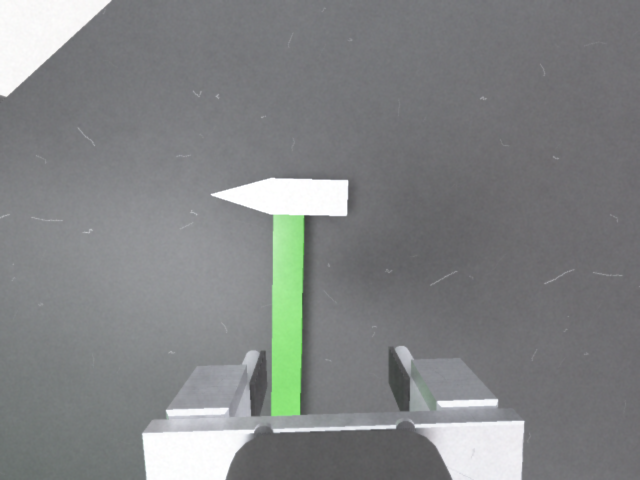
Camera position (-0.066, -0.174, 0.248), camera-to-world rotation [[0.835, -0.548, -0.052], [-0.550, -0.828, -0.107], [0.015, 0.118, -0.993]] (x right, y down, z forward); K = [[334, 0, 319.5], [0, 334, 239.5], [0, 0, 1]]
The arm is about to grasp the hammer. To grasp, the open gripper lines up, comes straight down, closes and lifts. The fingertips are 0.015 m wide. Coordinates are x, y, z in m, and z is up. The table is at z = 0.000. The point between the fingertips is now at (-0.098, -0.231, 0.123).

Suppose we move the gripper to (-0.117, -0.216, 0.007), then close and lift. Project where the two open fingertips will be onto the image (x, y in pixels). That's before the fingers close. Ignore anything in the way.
(255, 287) and (321, 286)

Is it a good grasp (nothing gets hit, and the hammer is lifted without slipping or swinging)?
Yes.
